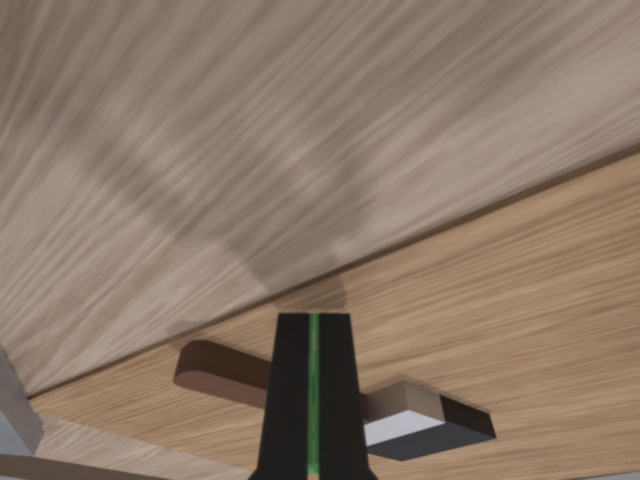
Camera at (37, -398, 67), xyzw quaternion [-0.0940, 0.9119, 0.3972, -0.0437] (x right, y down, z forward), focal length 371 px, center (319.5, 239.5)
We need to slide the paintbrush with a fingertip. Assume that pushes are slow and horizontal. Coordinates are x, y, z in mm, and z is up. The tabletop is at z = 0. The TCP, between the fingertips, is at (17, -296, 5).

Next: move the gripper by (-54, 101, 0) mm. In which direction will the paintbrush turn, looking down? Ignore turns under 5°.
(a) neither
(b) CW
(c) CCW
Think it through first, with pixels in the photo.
The push goes from (314, 321) to (377, 427).
In the photo, it goes mostly down.
The center of mass is at (368, 417).
The push's line passes through the center of mass.
Pushing down, through the center of mass, slides it with almost no turn.
Answer: a
